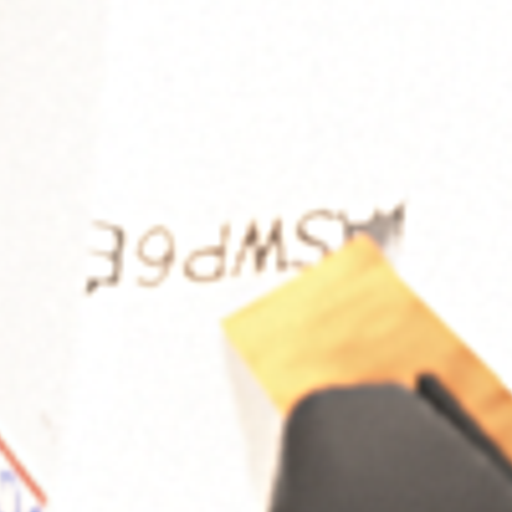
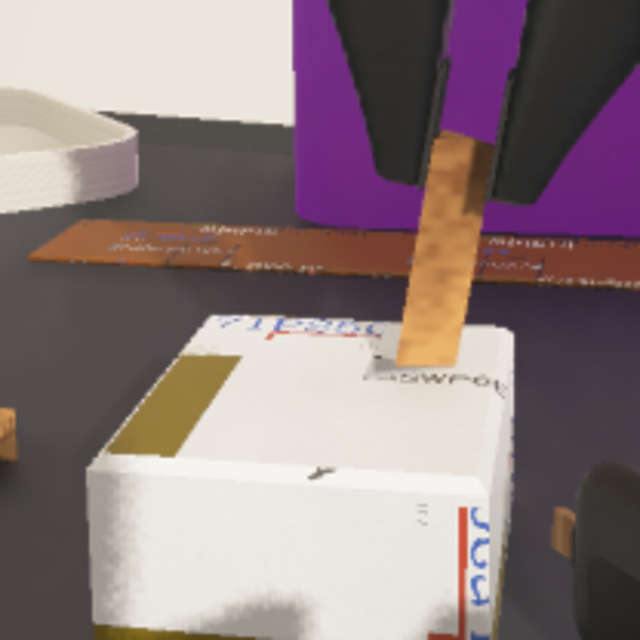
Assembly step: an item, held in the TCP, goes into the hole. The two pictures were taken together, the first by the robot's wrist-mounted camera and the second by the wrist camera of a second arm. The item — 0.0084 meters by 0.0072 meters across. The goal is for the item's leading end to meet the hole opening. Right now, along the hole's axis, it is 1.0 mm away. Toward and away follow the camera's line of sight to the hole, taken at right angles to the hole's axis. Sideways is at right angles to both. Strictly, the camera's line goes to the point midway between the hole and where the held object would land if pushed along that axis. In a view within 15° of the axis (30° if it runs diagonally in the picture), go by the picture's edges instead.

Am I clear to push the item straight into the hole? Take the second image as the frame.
Not yet. Swing the item's rear end 10° left, pivoting on its leading end. Shift the item 0.34 cm left. Then push it straight in.
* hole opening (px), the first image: (351, 288)
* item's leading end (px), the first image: (303, 312)
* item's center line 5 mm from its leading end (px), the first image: (339, 355)
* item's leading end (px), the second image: (417, 360)
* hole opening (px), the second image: (389, 368)
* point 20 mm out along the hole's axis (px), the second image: (388, 212)
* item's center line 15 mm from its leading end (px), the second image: (437, 244)
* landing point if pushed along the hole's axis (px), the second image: (417, 368)
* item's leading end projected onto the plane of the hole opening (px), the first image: (294, 304)
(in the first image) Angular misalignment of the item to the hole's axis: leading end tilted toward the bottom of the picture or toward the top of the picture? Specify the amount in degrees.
7° up
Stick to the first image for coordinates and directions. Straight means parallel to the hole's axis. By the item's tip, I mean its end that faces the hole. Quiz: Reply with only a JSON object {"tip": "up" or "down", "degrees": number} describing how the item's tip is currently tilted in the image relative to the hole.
{"tip": "up", "degrees": 7}
